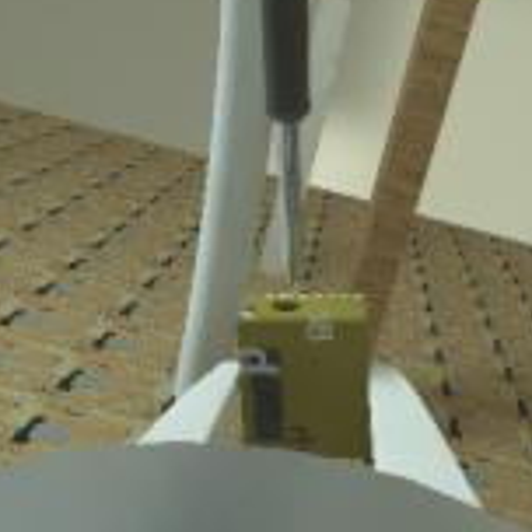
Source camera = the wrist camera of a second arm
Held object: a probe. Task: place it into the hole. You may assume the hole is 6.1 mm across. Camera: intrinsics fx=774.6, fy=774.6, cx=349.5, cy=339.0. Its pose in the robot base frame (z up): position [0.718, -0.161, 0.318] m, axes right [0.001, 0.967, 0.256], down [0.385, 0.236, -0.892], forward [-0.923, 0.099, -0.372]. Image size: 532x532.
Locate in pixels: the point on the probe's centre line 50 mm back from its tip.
[285, 41]

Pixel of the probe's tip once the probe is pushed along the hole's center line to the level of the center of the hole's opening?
[293, 287]

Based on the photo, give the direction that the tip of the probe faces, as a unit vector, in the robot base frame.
[0.00, 0.26, -0.97]

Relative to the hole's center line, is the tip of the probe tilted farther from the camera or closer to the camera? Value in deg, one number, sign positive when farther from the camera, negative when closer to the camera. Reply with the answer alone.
0

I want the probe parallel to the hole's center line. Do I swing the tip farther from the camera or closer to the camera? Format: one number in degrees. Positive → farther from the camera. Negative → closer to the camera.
0

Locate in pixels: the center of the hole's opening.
[287, 305]

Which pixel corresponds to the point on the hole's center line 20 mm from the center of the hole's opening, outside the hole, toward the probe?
[284, 209]

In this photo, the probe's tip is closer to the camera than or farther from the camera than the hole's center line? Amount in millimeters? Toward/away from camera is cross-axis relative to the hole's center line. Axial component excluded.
farther, 11.4 mm

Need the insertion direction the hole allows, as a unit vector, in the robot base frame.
[0.00, 0.26, -0.97]

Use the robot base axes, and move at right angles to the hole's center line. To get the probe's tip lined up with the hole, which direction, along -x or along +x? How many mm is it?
+x, 11.5 mm

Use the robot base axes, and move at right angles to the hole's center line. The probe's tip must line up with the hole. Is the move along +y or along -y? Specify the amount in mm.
-y, 0.4 mm

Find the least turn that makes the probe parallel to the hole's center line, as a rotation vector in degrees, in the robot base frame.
[0, 0, 0]

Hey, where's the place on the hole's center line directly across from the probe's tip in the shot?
[287, 304]

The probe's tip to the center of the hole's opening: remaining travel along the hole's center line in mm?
0.2 mm
